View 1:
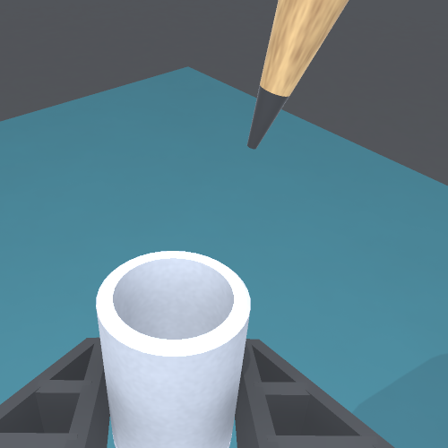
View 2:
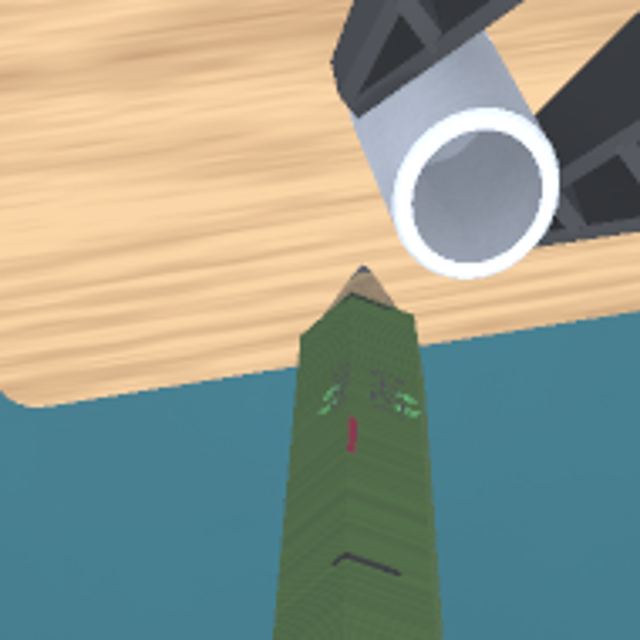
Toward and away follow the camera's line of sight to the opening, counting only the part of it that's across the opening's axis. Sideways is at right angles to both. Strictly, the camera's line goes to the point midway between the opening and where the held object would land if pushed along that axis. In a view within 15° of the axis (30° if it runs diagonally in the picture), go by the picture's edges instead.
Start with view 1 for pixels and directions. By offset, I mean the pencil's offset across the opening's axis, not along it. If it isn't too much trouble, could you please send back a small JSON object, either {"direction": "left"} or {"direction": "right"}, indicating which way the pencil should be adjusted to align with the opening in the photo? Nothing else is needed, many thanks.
{"direction": "left"}

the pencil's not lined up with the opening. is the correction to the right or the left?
to the left

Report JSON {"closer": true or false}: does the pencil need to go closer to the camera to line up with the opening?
{"closer": true}

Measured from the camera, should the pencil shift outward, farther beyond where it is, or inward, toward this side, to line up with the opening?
Inward

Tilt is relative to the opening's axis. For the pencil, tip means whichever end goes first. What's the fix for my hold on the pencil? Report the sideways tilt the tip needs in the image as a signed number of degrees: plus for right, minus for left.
15°

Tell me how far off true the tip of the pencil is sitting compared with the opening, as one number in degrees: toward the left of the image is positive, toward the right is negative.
15°

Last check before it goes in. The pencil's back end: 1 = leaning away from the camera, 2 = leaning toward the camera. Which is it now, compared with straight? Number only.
1

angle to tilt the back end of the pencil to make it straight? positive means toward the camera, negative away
+2°

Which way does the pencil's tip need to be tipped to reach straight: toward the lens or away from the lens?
Away from the lens, by 2°.
